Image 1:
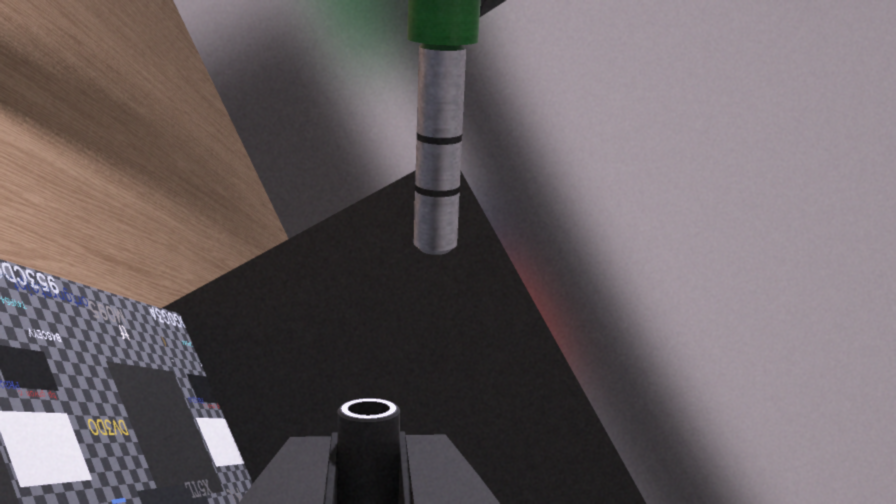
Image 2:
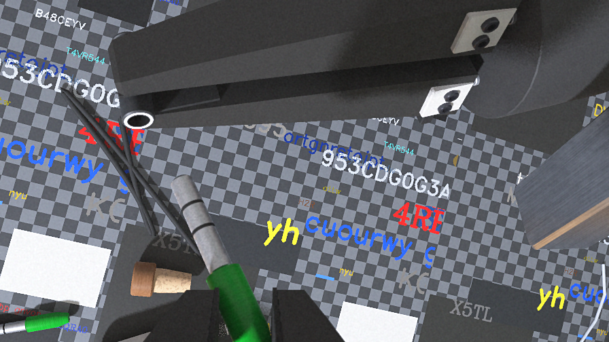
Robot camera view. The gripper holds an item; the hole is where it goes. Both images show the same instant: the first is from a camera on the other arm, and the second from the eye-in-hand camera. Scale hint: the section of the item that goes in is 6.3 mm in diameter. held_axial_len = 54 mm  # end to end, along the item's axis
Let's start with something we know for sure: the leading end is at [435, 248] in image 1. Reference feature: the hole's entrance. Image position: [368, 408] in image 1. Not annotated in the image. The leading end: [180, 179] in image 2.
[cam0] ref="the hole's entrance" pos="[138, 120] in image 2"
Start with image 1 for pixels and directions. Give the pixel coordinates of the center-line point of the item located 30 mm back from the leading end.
[442, 40]

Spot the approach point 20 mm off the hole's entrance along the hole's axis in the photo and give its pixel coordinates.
[369, 287]

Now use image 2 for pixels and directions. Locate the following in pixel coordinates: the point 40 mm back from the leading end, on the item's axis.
[239, 307]

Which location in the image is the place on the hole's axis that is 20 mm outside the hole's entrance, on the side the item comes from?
[146, 176]

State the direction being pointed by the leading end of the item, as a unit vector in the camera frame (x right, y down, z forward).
[-0.46, -0.80, 0.38]

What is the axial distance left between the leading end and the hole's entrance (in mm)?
27.8 mm

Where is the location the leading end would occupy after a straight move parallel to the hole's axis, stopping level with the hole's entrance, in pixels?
[166, 98]

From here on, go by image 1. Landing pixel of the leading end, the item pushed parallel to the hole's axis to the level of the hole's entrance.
[431, 429]

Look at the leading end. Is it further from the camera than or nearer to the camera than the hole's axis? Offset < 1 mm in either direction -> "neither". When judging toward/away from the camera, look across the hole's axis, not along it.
nearer

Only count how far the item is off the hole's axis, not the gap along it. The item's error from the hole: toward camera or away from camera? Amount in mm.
Toward camera, 9.2 mm.

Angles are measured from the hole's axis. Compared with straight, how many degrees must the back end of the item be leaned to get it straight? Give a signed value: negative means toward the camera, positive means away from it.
+13°

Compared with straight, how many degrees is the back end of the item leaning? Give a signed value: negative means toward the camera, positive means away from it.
-13°

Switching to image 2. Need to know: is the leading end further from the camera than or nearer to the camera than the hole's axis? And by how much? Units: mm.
nearer, 9.9 mm

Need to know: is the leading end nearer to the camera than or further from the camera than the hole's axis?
nearer

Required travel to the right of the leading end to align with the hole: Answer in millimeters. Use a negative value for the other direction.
-9.1

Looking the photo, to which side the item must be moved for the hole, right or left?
Left
